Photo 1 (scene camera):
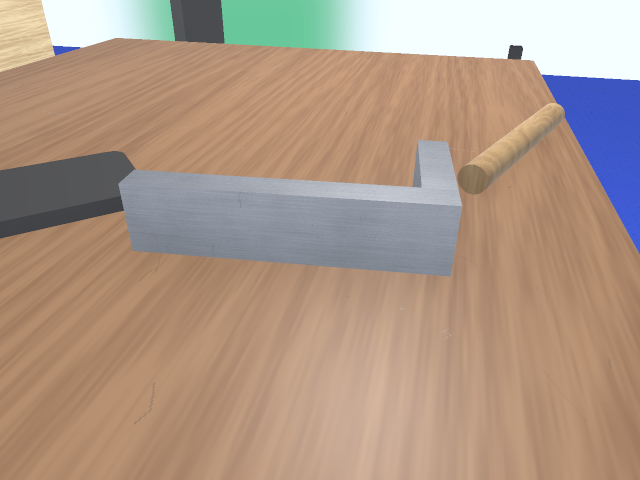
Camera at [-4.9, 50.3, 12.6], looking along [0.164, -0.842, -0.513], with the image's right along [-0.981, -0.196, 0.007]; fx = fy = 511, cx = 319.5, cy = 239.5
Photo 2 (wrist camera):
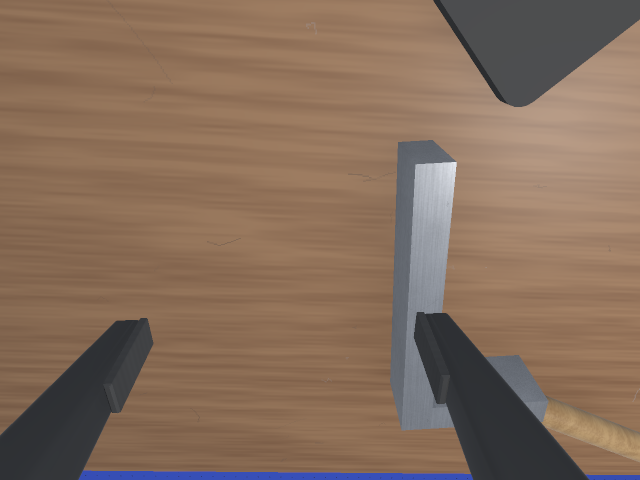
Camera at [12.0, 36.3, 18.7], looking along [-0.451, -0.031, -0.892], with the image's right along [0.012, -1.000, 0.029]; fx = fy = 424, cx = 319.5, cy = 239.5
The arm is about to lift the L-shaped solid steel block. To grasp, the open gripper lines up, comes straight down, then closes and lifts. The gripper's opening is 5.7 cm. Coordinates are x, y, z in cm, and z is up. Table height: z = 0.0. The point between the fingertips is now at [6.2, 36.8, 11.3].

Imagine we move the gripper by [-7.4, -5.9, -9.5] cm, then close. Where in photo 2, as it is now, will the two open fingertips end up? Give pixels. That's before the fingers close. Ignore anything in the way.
[358, 324] and [471, 321]

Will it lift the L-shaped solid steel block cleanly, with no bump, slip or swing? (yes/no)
yes
